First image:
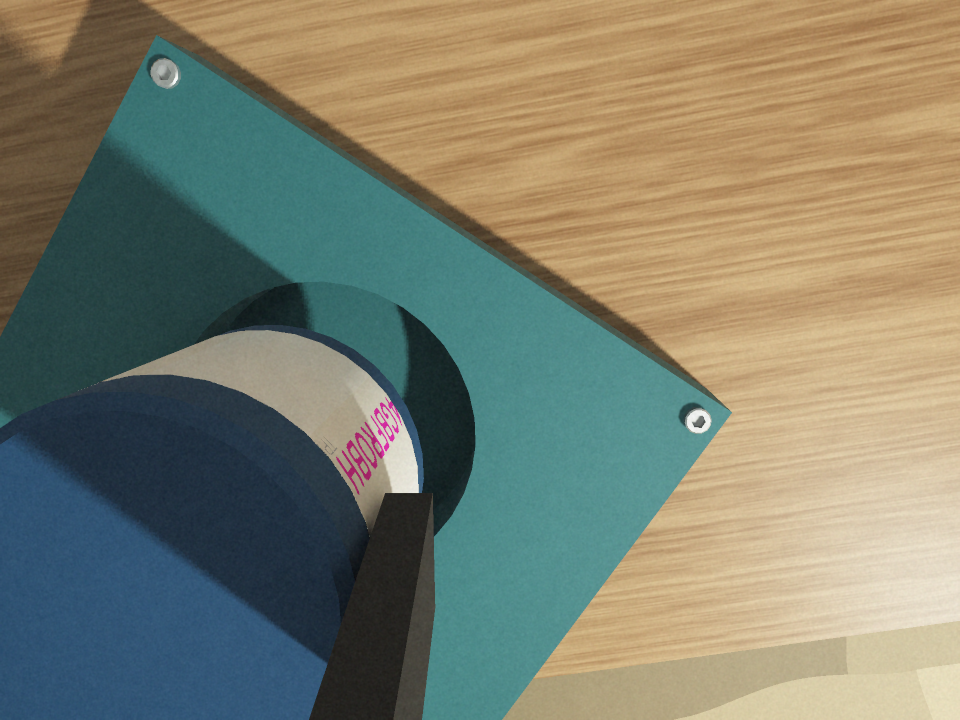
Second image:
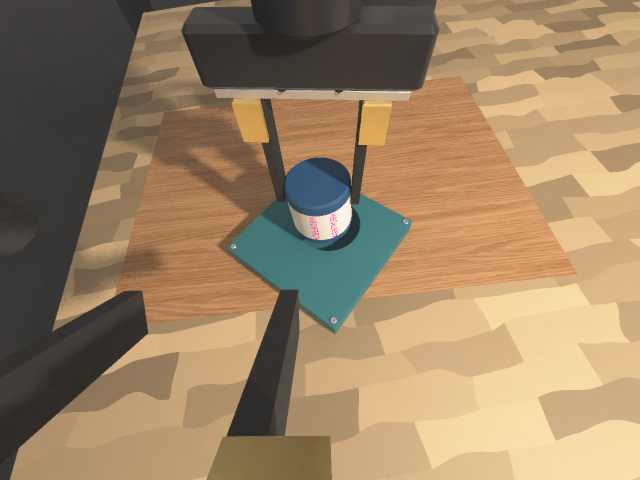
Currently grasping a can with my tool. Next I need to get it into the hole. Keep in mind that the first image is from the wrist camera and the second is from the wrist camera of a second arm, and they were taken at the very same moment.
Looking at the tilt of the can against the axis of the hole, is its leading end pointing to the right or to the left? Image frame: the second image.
Right

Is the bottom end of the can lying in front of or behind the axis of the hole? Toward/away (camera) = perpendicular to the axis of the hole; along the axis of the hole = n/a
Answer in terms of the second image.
In front

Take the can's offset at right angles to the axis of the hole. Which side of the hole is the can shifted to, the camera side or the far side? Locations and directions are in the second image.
The camera side, 2.3 mm.

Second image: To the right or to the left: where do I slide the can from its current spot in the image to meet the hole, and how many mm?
To the right, 6.0 mm

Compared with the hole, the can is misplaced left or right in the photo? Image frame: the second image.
Left

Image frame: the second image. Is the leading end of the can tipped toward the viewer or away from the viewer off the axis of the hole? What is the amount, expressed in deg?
Toward, 1°
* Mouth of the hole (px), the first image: (322, 435)
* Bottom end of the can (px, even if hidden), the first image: (283, 464)
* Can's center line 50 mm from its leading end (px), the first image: (174, 574)
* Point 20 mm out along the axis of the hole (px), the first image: (298, 464)
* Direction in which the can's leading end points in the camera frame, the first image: [0.07, -0.19, 0.98]
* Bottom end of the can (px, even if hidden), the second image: (323, 219)
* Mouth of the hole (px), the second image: (328, 223)
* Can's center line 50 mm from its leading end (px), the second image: (317, 189)
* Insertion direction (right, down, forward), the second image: [0.07, 0.50, 0.87]
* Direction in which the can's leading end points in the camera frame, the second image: [0.10, 0.50, 0.86]
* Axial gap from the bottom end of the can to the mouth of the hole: 11.2 mm
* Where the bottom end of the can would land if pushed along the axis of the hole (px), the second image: (323, 225)
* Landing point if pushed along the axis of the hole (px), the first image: (297, 448)
